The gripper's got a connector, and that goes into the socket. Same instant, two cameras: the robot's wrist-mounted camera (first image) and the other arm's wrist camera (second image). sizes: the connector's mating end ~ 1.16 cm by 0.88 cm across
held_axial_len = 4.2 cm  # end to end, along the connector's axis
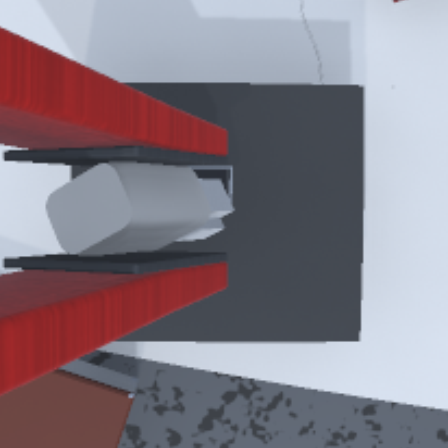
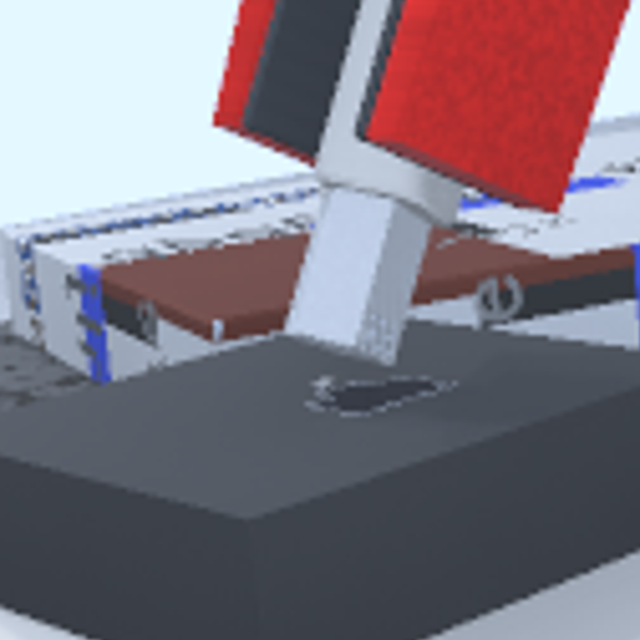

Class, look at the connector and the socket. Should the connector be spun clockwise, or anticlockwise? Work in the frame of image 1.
clockwise

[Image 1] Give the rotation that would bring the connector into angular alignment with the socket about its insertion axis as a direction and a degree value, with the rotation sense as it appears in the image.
clockwise 27 deg

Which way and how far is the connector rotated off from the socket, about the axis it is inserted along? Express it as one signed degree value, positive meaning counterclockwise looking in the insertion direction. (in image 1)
+27°

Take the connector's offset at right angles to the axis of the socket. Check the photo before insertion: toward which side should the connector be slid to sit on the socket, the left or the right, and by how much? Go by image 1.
The left, 0.7 mm

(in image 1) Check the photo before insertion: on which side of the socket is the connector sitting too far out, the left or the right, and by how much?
The right, 0.7 mm

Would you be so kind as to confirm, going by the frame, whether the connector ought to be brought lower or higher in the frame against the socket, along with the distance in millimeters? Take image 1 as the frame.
Higher, 4.2 mm

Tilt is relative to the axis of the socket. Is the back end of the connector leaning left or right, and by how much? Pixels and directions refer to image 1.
Left, 27°

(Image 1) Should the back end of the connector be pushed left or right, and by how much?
Right, 27°

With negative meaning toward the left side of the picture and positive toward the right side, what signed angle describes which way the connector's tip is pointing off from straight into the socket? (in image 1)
+27°

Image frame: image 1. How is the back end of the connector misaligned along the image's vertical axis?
Tilted up
